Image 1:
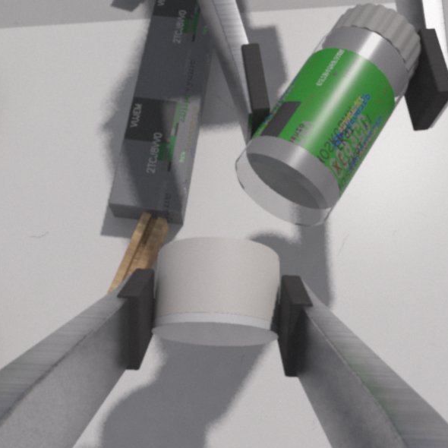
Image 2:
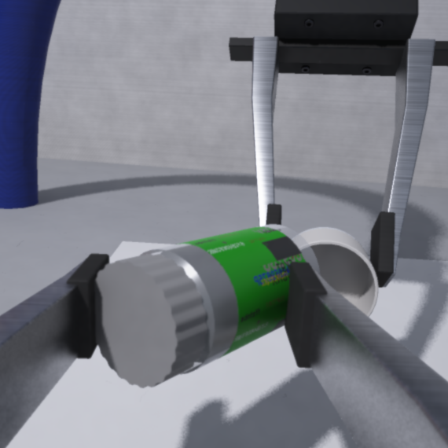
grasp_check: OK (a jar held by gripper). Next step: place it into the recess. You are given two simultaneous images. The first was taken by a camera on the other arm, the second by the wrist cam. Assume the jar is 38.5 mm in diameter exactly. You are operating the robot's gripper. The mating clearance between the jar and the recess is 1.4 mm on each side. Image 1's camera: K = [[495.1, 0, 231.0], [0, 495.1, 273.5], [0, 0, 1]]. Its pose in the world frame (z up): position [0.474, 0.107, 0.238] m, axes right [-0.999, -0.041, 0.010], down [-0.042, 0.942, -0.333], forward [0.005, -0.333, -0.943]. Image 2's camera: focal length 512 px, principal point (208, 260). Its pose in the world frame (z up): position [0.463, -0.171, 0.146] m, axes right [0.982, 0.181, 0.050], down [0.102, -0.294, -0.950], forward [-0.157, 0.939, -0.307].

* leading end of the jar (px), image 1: (277, 195)
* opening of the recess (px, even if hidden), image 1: (219, 258)
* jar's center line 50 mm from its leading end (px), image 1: (344, 94)
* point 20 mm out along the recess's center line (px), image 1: (221, 208)
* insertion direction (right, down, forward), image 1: [-0.04, 0.95, -0.30]
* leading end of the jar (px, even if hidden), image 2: (278, 272)
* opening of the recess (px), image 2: (325, 290)
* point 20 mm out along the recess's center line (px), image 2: (326, 306)
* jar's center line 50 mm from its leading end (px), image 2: (193, 302)
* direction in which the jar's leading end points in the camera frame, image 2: [0.64, -0.17, 0.75]
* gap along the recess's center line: 20.2 mm
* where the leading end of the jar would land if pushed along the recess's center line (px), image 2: (280, 259)
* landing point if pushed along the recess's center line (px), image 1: (277, 249)

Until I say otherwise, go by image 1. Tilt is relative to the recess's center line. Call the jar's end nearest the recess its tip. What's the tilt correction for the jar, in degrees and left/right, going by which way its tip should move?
29.7° right

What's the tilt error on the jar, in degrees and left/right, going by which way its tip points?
29.7° left

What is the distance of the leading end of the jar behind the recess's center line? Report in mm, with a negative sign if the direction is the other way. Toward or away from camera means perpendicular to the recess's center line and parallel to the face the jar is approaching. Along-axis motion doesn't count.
-11.4

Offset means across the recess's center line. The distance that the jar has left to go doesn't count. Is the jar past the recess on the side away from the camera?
No

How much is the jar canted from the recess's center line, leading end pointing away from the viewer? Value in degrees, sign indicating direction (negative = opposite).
-0.7

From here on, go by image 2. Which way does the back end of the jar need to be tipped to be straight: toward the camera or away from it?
The back end needs to be tipped away from the camera.

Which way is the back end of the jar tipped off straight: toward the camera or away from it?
The back end is tipped toward the camera.
